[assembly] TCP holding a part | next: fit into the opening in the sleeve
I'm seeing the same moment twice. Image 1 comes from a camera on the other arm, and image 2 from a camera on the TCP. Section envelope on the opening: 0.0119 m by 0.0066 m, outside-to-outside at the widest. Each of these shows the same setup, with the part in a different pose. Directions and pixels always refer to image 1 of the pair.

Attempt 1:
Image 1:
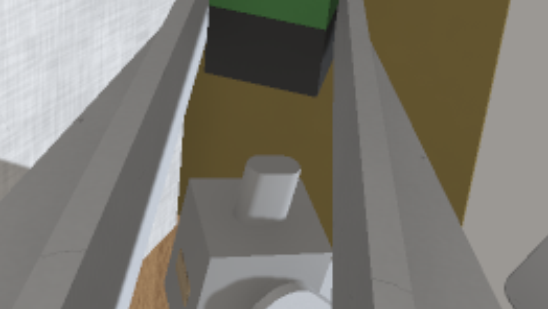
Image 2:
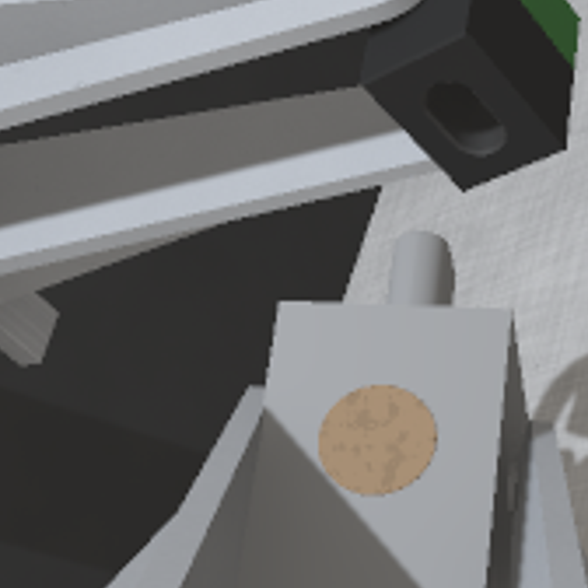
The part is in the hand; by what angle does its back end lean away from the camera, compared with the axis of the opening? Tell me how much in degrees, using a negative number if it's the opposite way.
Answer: -3
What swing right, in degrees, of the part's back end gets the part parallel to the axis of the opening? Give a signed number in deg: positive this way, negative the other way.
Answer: 8
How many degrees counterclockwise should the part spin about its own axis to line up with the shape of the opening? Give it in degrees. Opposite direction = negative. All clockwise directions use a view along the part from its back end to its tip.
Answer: 31
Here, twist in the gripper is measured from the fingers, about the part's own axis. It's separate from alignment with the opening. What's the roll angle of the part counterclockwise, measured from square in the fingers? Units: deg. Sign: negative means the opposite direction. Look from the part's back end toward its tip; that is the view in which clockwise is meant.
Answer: 11
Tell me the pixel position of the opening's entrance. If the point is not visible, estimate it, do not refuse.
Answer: [271, 64]

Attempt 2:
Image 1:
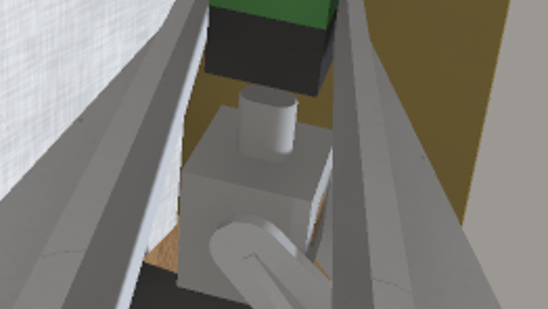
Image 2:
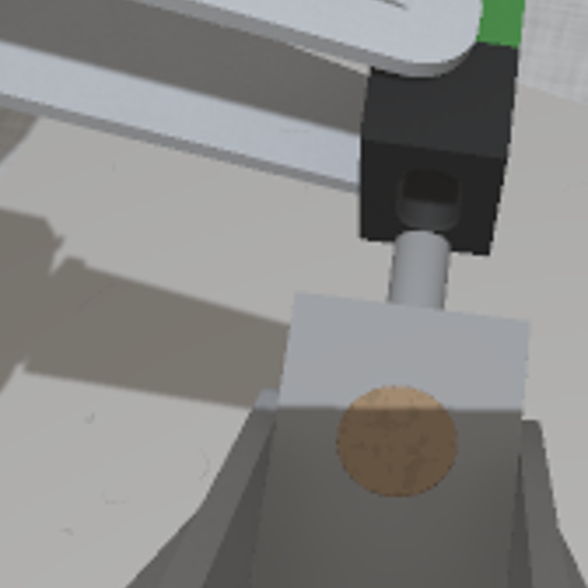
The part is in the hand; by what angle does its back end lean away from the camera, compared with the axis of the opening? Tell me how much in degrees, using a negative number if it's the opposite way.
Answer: 0
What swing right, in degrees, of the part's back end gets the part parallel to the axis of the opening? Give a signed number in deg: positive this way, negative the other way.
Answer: 0
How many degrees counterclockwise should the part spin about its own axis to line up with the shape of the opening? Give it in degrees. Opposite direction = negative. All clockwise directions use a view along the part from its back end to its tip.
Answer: 0
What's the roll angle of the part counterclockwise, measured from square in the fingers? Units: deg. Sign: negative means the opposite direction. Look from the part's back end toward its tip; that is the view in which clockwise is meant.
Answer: 0
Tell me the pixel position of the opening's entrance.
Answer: [271, 64]

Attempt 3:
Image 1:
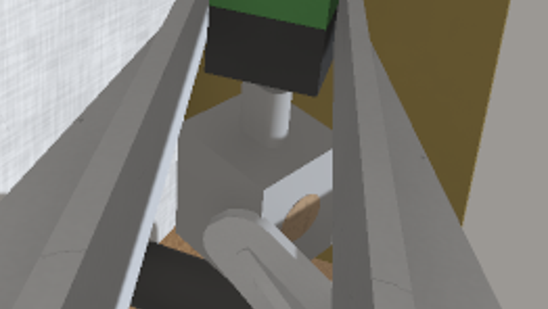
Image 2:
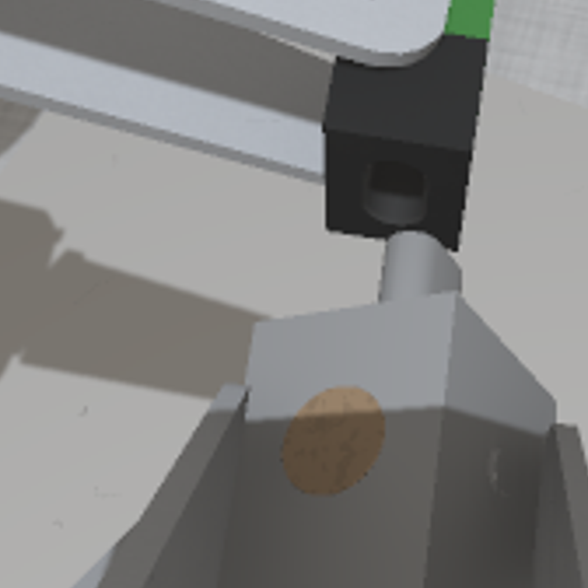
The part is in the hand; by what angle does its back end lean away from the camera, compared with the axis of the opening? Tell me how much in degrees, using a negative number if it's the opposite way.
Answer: 2
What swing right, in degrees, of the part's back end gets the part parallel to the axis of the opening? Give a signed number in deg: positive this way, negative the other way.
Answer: 0
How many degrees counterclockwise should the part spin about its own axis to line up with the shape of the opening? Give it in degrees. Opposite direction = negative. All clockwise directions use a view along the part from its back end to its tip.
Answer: -30
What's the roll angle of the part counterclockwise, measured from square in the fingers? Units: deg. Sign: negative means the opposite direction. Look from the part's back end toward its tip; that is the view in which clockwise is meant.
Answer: 30
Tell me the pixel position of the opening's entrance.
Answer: [271, 64]

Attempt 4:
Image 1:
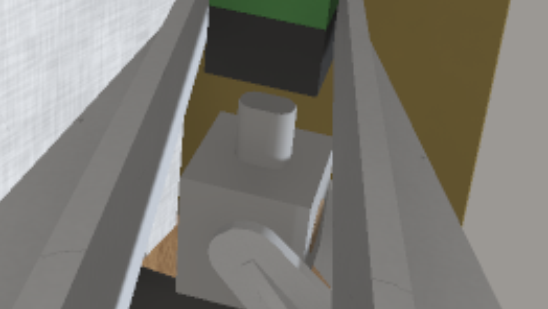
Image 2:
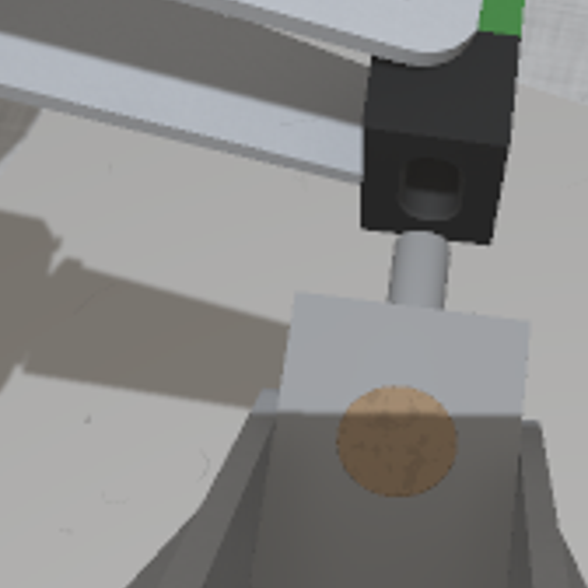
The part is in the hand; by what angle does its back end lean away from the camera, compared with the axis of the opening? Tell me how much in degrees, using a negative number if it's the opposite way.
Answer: 0
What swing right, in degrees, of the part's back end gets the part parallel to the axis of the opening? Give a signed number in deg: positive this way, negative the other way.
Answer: 0
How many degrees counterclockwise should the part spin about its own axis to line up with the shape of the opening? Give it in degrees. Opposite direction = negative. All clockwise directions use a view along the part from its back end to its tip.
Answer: 0
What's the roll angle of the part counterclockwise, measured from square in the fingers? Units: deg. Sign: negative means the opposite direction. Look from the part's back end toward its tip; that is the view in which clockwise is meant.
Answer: 0
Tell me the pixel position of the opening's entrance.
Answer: [271, 64]
